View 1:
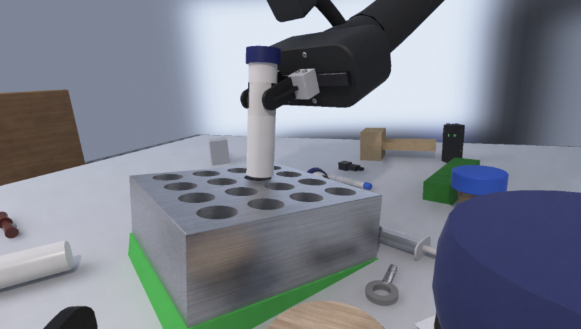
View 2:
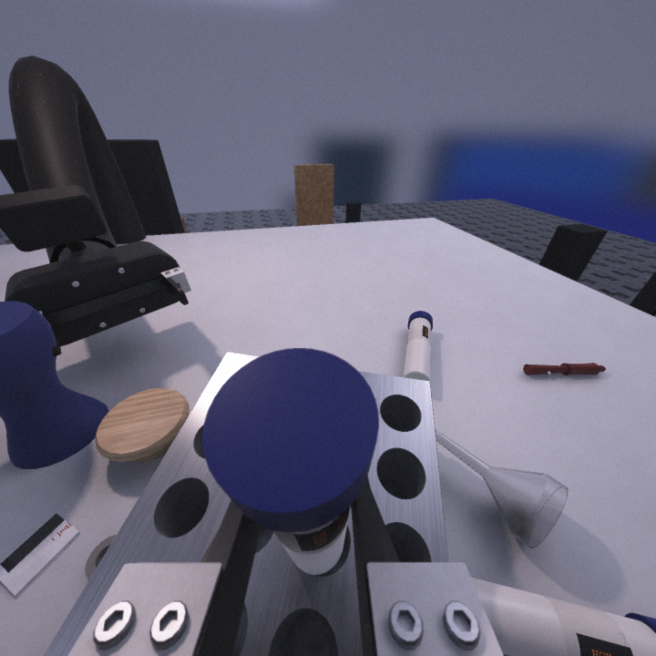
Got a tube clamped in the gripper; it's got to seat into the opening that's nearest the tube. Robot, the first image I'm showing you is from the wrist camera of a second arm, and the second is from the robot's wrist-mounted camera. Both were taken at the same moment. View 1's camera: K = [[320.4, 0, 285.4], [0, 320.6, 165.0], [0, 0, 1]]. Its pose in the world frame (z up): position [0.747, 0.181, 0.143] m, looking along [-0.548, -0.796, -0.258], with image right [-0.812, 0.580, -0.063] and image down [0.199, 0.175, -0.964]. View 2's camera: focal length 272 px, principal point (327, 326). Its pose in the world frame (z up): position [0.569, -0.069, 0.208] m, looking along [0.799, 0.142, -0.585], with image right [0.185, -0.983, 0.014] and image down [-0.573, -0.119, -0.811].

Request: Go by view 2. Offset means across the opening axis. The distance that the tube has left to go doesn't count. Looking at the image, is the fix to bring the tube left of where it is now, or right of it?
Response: The fix is to bring it right.

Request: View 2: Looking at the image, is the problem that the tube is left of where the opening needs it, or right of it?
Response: It's left of it.
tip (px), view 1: (260, 175)
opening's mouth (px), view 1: (257, 177)
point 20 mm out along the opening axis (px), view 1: (258, 155)
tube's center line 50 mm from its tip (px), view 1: (261, 119)
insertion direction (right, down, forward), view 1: [-0.04, 0.98, 0.19]
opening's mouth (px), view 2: (322, 538)
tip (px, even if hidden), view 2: (316, 537)
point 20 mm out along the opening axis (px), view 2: (321, 528)
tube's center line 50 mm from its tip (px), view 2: (310, 506)
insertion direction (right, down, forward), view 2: [0.01, 0.73, 0.68]
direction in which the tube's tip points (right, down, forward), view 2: [0.01, 0.73, 0.68]
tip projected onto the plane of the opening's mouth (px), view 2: (316, 538)
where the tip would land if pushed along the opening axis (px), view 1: (260, 178)
